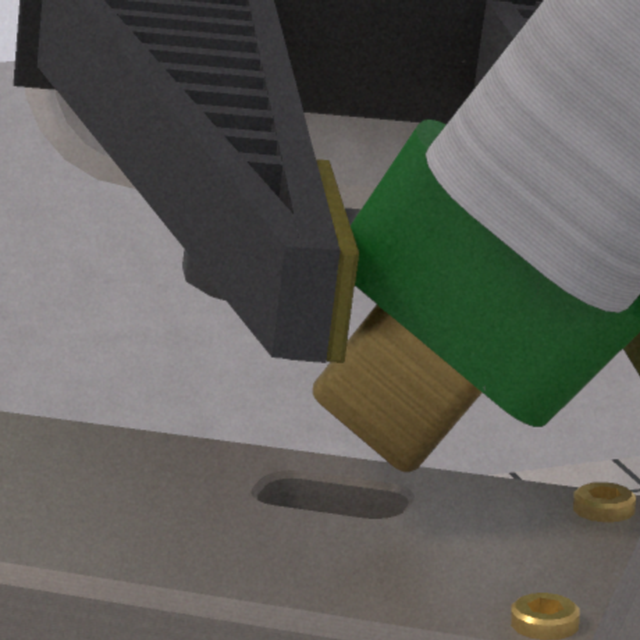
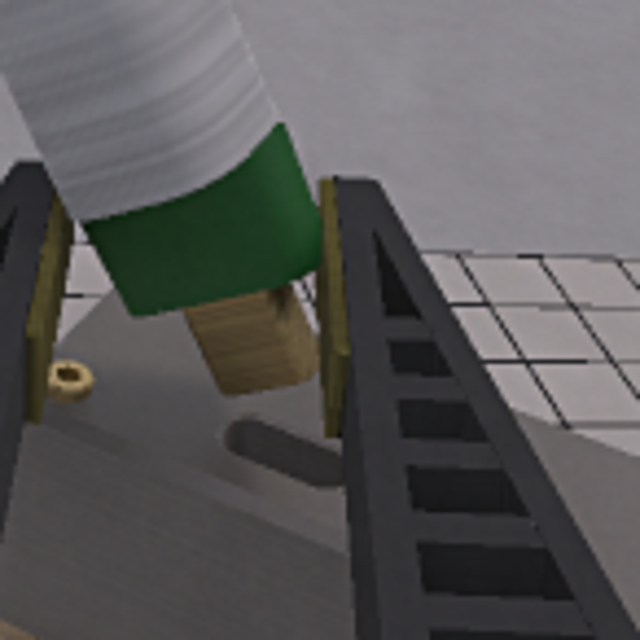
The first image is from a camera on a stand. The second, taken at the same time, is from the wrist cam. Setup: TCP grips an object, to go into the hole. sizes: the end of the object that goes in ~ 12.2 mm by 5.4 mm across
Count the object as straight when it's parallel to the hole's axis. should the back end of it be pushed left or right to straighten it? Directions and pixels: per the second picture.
right
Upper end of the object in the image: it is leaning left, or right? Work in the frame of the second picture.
left
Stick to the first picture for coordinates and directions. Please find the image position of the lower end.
(364, 426)
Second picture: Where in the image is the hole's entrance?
(286, 449)
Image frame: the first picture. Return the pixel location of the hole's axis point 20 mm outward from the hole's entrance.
(332, 290)
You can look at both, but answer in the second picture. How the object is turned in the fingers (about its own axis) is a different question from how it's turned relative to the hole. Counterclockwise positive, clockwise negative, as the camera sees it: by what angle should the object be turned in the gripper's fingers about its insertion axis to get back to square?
26.0°
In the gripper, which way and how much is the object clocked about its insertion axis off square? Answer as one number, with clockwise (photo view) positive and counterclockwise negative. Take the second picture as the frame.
26.0°
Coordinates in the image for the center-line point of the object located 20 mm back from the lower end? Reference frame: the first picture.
(497, 265)
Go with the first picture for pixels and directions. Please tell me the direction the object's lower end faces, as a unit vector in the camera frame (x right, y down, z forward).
[-0.53, 0.72, 0.46]
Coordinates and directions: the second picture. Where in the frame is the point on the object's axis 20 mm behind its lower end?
(197, 212)
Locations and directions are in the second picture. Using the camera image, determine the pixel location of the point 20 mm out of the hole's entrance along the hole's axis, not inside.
(323, 289)
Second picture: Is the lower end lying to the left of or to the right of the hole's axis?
Left
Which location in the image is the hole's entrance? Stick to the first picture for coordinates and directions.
(332, 494)
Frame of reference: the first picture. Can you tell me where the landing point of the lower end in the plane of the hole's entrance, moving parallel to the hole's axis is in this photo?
(364, 501)
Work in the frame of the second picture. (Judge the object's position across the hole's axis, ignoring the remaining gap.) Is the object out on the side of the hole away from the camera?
Yes
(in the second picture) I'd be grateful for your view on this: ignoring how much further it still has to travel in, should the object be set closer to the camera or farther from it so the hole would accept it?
closer
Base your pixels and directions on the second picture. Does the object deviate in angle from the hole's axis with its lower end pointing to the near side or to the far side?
Near side
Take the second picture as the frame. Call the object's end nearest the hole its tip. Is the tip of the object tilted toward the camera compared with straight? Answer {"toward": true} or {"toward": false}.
{"toward": true}
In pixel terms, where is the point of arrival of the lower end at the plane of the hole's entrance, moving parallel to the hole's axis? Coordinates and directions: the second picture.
(260, 434)
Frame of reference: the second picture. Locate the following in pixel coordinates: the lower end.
(273, 377)
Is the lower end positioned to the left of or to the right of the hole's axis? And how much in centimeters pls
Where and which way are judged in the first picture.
Right, 0.29 cm
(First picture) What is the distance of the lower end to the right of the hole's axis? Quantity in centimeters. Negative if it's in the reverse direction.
0.29
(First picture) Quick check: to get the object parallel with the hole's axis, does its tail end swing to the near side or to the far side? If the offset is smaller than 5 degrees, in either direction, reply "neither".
Far side
